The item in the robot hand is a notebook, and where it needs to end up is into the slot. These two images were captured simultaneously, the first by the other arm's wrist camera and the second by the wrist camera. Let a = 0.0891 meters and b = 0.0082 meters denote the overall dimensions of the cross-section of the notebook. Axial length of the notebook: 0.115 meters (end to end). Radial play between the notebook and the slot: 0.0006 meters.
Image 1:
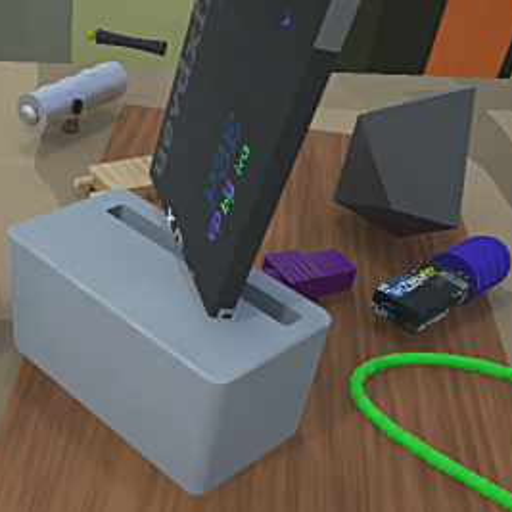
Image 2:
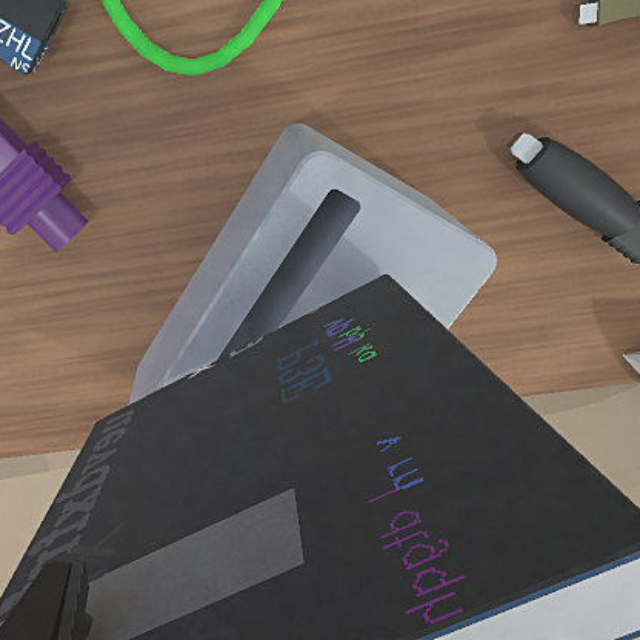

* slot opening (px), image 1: (197, 260)
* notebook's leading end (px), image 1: (185, 239)
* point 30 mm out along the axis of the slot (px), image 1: (209, 178)
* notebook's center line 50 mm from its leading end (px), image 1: (232, 96)
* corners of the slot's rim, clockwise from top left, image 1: (104, 210), (122, 203), (304, 317), (286, 327)
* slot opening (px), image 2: (253, 335)
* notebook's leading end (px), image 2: (241, 363)
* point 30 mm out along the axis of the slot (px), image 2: (259, 393)
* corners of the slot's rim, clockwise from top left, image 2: (332, 186), (363, 204), (185, 462), (158, 448)
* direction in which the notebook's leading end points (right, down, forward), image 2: [0.12, -0.16, 0.98]
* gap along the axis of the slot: 5.0 mm
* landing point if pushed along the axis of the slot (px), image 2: (241, 354)
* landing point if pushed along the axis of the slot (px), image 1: (183, 251)
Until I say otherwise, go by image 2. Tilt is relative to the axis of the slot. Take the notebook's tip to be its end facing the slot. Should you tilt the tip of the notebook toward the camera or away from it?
toward
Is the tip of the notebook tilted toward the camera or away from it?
away
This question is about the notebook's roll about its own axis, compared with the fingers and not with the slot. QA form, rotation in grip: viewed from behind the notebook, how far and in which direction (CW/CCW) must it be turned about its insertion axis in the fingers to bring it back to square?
28° CW
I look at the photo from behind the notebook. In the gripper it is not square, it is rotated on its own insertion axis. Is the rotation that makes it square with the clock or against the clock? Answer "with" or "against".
with
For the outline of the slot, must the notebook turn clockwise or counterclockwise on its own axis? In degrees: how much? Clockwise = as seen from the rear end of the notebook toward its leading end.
counterclockwise, 30°
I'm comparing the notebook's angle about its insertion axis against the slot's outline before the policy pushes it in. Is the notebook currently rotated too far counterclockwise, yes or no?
No.
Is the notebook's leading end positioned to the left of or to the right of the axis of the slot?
left
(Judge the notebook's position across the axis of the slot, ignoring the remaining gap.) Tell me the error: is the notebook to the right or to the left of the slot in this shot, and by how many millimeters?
To the left, 3.7 millimeters
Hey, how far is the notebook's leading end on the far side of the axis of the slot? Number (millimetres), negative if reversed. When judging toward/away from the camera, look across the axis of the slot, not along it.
5.5
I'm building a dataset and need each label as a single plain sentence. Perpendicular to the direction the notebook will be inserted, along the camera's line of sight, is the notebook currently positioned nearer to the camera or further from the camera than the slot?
It is positioned further from the camera.
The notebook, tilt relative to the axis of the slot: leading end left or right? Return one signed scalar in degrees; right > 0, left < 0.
2
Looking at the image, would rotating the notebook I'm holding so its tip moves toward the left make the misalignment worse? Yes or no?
No
